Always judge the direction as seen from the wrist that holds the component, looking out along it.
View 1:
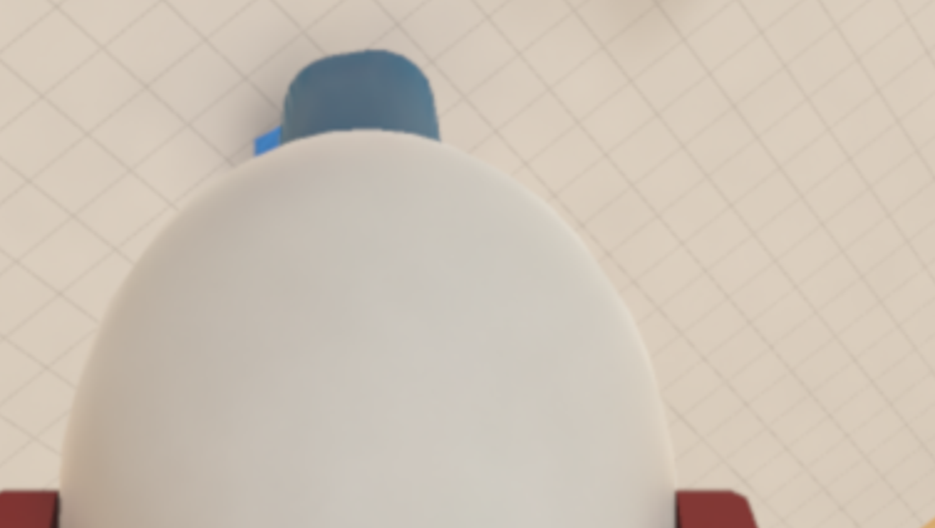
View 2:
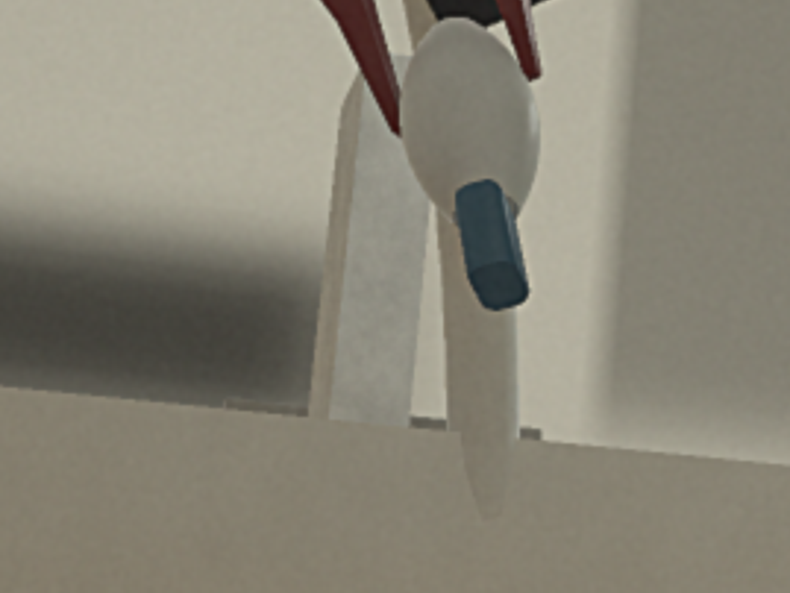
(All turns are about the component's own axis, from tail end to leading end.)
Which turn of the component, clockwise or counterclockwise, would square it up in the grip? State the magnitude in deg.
8 degrees clockwise
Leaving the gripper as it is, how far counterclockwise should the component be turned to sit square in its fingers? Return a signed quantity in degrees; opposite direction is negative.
-8
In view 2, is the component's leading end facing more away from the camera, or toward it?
toward
